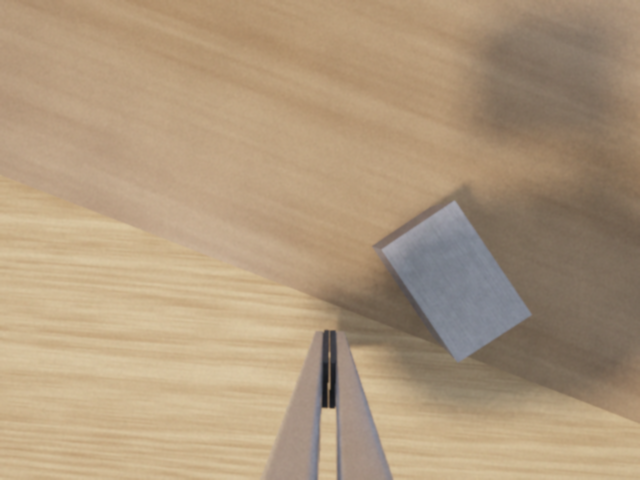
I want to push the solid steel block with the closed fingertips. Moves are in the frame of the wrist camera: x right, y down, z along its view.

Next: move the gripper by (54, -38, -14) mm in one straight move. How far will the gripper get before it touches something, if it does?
About 25 mm

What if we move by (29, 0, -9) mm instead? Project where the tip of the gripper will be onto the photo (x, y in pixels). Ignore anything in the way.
(419, 359)

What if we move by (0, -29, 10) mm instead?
(328, 265)

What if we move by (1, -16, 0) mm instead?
(331, 305)

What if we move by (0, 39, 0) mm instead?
(329, 462)
